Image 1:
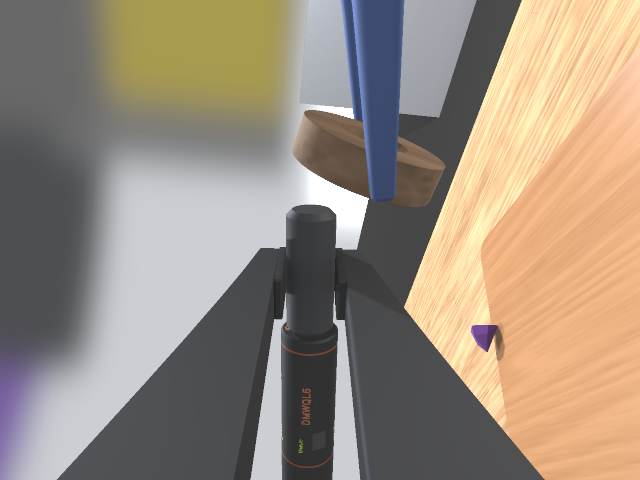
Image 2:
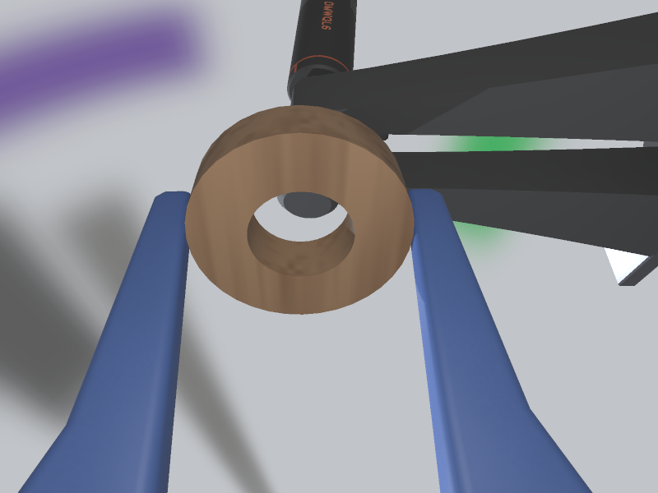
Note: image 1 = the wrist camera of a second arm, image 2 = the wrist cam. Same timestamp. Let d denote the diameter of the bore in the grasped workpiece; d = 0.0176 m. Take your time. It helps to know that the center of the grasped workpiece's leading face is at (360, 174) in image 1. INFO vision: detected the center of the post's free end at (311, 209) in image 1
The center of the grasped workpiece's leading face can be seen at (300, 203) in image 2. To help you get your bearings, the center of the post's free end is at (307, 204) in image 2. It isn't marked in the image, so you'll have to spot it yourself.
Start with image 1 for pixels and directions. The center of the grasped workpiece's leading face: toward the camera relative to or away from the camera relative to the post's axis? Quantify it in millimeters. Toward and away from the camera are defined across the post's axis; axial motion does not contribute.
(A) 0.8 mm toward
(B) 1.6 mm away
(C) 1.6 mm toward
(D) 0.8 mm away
D

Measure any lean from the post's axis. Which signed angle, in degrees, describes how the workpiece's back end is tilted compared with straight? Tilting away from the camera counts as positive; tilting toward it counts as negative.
-5.5°

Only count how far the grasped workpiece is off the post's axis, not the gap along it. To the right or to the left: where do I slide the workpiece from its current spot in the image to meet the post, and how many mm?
To the left, 12.4 mm

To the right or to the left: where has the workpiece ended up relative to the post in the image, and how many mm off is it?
To the right, 12.4 mm
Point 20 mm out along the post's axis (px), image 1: (312, 130)
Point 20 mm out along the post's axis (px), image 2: (298, 288)
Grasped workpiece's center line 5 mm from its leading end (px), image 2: (301, 219)
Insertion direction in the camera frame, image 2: [0.06, -0.84, 0.54]
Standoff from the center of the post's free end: 9.4 mm
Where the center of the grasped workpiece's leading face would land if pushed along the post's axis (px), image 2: (305, 164)
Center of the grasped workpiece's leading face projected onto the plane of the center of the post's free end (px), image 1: (358, 209)

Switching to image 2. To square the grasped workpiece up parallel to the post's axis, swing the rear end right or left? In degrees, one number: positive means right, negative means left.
-4.5

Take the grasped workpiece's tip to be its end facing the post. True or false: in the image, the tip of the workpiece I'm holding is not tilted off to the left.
False
